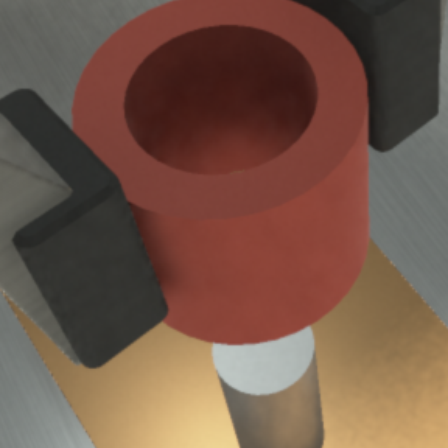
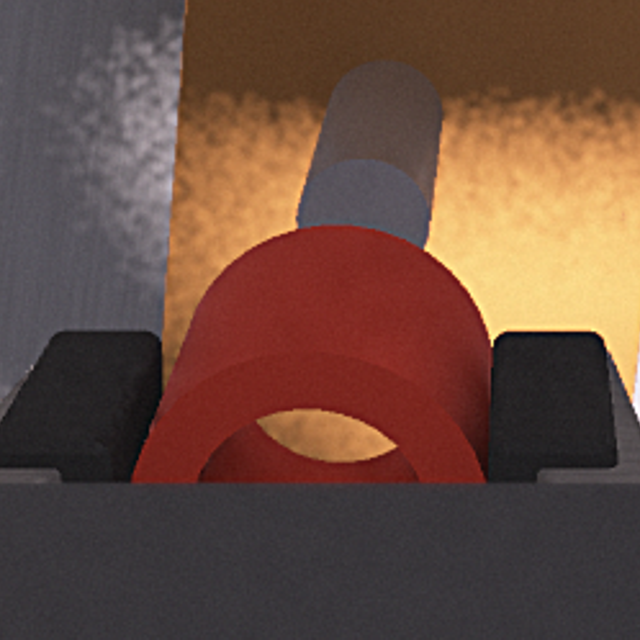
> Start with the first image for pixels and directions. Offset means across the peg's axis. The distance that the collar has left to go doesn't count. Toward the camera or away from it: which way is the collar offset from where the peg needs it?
Toward
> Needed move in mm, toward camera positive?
-0.8 mm
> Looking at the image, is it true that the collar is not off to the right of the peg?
No
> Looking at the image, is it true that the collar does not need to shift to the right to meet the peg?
Yes
